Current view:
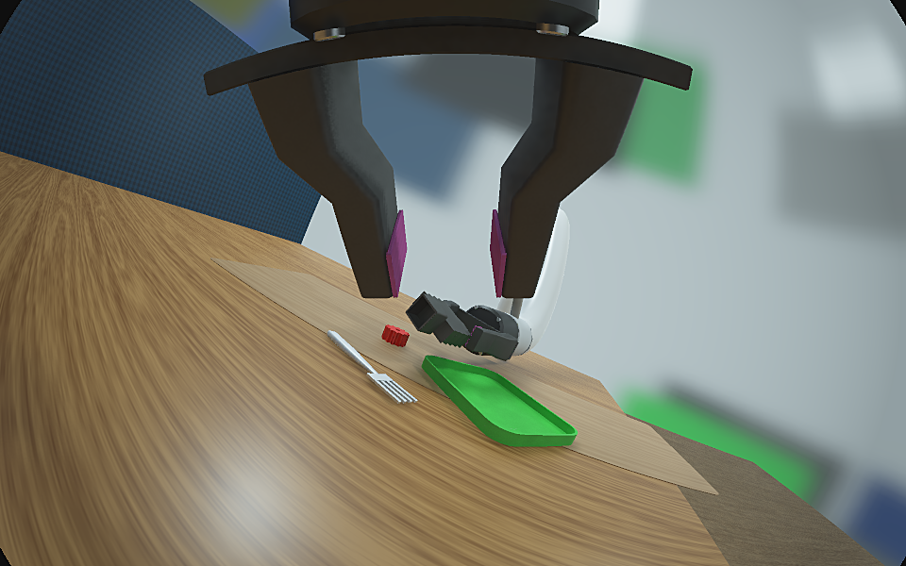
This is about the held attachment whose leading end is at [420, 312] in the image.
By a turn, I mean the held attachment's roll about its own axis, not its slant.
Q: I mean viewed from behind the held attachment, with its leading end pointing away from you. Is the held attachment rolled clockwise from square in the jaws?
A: No
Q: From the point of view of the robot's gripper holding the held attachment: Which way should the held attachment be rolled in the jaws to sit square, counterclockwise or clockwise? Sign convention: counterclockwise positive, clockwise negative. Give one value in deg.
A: -18
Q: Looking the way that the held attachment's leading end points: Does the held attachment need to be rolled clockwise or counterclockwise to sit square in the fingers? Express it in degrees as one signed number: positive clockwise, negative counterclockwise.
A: 18
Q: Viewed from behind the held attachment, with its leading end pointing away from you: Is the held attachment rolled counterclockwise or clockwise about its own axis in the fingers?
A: Counterclockwise
